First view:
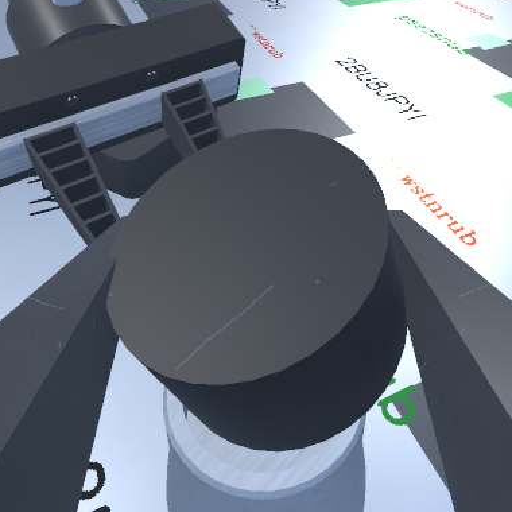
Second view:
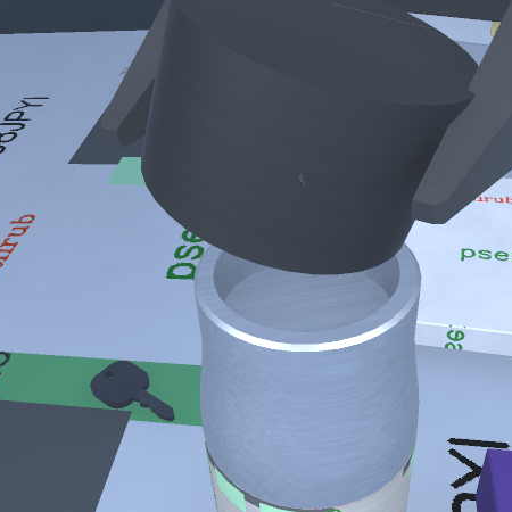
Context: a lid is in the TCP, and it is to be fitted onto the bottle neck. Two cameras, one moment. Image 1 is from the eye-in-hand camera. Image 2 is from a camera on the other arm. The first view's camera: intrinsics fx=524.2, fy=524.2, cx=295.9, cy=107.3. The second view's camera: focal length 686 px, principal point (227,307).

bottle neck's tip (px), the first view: (266,380)
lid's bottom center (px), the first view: (286,313)
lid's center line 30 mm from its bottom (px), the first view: (244,233)
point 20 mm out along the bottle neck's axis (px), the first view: (266,323)
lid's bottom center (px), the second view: (276,187)
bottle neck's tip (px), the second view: (305,269)
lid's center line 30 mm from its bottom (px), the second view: (328,30)
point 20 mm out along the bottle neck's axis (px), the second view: (303,184)
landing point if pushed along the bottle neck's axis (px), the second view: (280,269)
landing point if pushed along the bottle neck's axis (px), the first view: (285,369)
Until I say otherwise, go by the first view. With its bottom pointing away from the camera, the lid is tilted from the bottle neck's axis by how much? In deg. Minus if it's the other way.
10.4
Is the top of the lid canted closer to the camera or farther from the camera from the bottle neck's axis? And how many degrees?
closer, 10.4°
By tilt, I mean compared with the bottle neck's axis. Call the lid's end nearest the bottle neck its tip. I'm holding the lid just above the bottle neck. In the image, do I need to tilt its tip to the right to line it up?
No
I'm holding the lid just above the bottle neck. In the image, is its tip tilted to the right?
Yes
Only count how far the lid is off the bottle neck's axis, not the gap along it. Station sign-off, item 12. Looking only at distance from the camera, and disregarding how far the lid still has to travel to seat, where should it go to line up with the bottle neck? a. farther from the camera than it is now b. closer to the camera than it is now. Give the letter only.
b
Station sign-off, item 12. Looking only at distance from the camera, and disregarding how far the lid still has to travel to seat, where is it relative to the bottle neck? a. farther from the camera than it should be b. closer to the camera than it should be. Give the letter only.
a
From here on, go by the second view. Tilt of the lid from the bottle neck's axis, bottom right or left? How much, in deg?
left, 18.6°
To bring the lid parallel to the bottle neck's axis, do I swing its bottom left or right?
right
